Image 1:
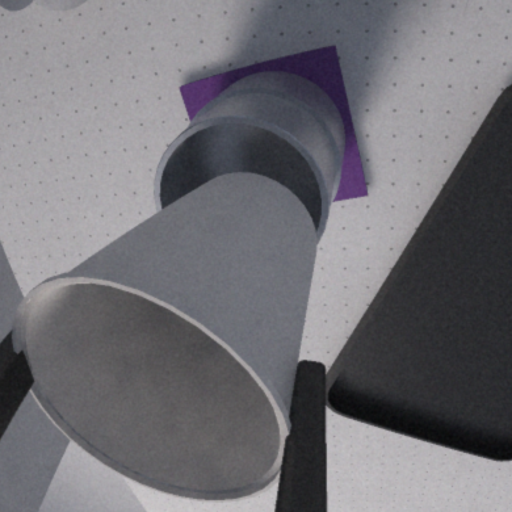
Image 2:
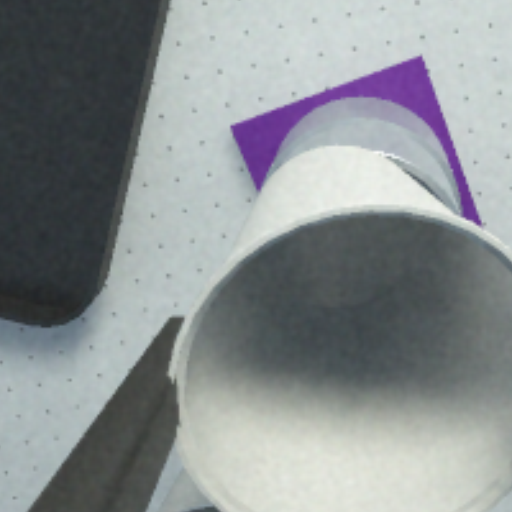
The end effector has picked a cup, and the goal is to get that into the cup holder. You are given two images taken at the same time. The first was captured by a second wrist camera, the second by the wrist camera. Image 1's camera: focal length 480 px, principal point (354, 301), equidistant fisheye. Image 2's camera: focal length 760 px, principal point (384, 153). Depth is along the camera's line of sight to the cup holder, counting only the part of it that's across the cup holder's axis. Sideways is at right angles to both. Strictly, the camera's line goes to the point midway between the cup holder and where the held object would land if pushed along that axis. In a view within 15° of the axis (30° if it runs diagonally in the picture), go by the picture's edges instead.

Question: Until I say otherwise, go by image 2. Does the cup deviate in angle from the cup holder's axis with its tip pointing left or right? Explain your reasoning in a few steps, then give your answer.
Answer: Tip at (338, 229)
50 mm back along its center line: (356, 319)
If it were straight, that would be at (327, 317)
The difference has a component of 29.1 px right
At about 5.09 px/mm, that's 29.1 / 5.09 = 5.7 mm
Its back end leans asin(5.7 / 50) = 7° that way, so its tip points left
So: left

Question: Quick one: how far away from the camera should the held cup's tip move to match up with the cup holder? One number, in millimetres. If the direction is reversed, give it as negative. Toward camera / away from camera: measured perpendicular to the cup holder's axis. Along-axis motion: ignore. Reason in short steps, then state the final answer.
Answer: Image 2: tip at (338, 229), cup holder at (358, 256)
Image 1: tip at (248, 238), cup holder at (237, 204)
Let g be the gap along the axis, d the offset away from image 2's camera, and s the offset to the right in image 2
s ≈ -5.8 mm
In image 2 it looks -6.8 mm out along the axis: 0.38 g + 0.93 d + 0.03 s = -6.8
In image 1 it looks 7.9 mm out along the axis: 0.49 g - 0.82 d + 0.29 s = 7.9
Solving: g = 4.5 mm, d = -9.0 mm
So: 9.0
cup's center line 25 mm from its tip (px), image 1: (220, 279)
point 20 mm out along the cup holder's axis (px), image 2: (357, 288)
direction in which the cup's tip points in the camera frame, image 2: [-0.13, -0.26, 0.96]
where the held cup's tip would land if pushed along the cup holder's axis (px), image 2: (339, 223)
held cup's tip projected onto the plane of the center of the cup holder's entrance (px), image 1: (251, 231)
